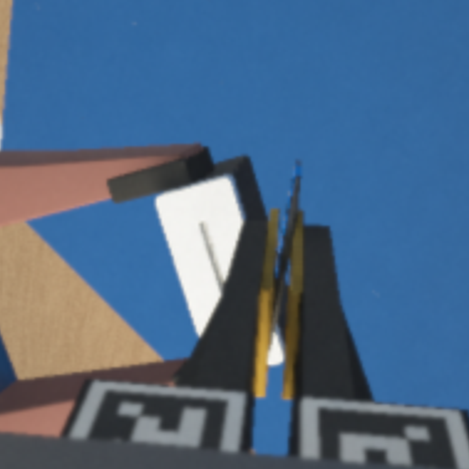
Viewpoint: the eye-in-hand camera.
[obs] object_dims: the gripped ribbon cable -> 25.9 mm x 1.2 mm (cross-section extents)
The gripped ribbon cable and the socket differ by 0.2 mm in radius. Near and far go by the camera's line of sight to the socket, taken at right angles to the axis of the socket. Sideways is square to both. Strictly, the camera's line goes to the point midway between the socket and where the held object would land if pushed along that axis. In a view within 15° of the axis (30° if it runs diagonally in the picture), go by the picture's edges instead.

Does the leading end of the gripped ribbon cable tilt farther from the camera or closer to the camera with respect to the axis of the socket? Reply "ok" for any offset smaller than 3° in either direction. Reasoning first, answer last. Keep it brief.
Leading end at (286,221)
20 mm back along its center line: (283,261)
If it were straight, that would be at (277,247)
The difference has a component of 10.2 px farther from the camera
At about 5.43 px/mm, that's 10.2 / 5.43 = 1.9 mm
Its rear end leans asin(1.9 / 20) = 5° that way, so its leading end points closer to the camera
So: Closer
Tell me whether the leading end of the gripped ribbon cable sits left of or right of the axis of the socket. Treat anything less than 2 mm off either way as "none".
Right
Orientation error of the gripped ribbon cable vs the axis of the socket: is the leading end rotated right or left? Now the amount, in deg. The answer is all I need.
Left, 6°
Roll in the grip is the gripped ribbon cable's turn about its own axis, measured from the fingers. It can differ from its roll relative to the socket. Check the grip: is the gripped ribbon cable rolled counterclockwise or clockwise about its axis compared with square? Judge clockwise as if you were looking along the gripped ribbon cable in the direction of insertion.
Clockwise
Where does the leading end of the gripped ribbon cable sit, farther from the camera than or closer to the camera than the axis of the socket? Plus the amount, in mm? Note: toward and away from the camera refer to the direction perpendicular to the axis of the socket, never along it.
Closer, 17.9 mm
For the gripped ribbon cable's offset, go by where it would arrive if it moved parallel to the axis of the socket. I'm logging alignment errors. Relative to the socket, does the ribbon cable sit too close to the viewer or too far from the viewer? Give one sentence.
It sits too close to the viewer.
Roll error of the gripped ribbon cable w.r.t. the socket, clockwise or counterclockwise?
Clockwise
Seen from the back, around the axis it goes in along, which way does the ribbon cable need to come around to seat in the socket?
Counterclockwise
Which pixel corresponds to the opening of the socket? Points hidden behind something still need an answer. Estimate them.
(220,281)
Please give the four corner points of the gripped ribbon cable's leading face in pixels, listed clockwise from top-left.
(295,159), (301,160), (278,280), (272,279)
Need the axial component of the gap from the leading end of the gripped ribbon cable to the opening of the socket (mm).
1.7 mm
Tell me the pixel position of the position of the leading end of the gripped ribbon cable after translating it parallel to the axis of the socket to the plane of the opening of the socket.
(287,219)
